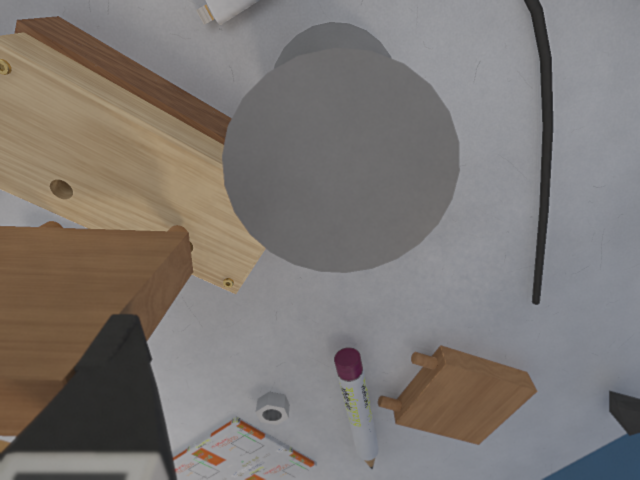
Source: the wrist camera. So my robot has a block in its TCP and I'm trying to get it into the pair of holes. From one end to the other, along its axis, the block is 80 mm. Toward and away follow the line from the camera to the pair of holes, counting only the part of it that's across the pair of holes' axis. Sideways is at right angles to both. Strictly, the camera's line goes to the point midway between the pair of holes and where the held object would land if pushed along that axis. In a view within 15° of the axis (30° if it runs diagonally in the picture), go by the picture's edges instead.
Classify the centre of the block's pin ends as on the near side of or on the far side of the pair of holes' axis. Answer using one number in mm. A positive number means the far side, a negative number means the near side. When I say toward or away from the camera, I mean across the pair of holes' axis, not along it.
3.9

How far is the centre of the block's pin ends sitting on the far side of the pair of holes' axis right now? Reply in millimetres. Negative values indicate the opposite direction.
3.9

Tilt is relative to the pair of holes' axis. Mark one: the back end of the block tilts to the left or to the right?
left

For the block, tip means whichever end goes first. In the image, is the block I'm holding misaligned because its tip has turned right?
Yes

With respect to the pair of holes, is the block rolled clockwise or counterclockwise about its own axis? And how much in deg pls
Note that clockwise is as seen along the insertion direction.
counterclockwise, 30 degrees

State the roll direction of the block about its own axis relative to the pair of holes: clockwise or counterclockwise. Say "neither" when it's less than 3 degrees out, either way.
counterclockwise

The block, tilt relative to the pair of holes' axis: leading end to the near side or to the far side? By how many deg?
far side, 6 degrees

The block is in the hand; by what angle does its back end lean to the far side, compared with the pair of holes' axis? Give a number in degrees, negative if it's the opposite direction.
-6

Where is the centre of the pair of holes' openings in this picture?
[125, 219]

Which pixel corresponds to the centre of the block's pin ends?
[117, 231]

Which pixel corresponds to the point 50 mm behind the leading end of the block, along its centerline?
[17, 309]

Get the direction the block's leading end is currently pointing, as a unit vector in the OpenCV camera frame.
[-0.01, -0.41, 0.91]

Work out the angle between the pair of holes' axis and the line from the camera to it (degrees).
39 degrees

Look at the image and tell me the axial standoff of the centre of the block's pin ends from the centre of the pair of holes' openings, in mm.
3.4 mm

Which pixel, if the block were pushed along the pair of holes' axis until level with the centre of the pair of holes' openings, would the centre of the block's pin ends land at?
[121, 227]
